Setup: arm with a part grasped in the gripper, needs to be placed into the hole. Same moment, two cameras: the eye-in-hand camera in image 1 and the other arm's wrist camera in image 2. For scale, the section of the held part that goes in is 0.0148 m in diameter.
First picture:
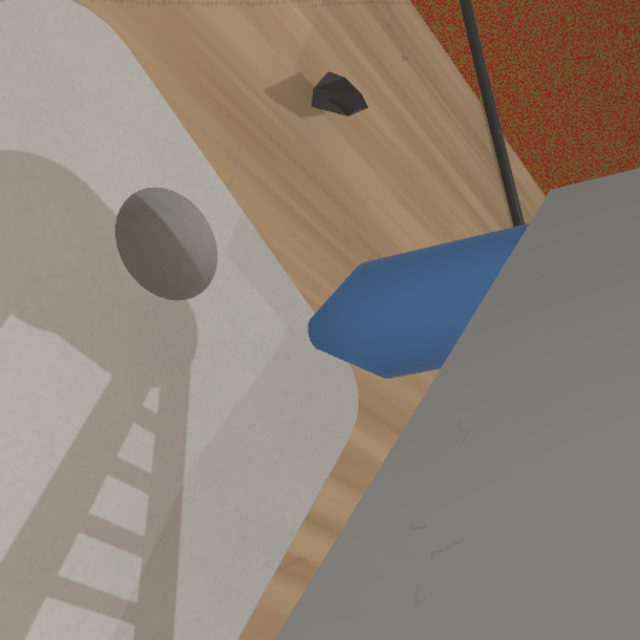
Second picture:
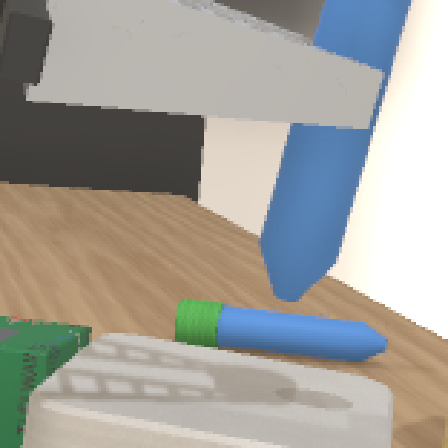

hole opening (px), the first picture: (170, 243)
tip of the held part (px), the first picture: (318, 332)
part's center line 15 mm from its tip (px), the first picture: (425, 310)
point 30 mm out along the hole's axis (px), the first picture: (348, 191)
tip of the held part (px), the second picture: (285, 297)
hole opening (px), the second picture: (313, 398)
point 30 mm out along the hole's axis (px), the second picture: (340, 248)
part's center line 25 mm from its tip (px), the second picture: (321, 168)
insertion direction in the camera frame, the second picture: [-0.16, 0.96, 0.22]
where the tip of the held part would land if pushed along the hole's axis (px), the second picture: (266, 405)
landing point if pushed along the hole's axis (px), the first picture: (198, 358)
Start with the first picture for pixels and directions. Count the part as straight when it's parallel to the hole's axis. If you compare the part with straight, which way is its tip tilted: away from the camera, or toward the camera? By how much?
Toward the camera, 7 degrees
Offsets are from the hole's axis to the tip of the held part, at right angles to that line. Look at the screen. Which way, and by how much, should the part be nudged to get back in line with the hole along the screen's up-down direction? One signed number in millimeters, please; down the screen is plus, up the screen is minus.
-16.0 mm
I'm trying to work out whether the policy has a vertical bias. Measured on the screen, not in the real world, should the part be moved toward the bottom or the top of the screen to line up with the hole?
Top
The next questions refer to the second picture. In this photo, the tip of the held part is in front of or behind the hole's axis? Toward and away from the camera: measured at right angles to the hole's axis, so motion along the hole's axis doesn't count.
in front
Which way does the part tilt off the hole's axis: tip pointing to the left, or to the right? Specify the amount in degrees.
6° left
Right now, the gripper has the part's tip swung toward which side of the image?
Left
